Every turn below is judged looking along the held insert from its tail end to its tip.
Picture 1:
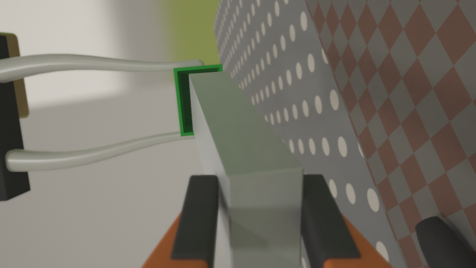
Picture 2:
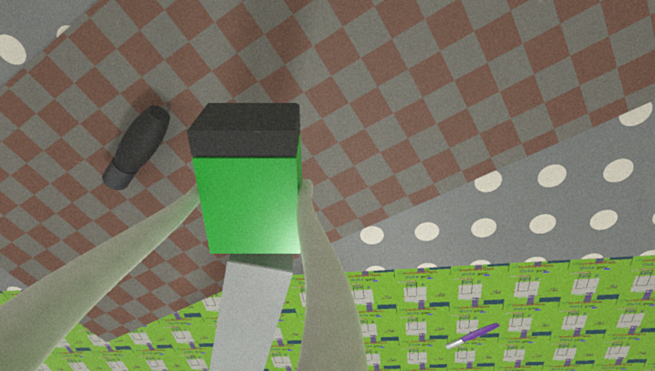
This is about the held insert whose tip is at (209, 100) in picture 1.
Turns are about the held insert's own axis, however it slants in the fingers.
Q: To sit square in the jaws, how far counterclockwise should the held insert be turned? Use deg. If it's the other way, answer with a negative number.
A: -1.6

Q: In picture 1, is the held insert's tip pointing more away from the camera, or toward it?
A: Away

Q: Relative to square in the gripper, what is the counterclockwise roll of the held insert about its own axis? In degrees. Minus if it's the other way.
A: +1.6

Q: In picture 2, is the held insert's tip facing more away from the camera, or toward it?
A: Toward
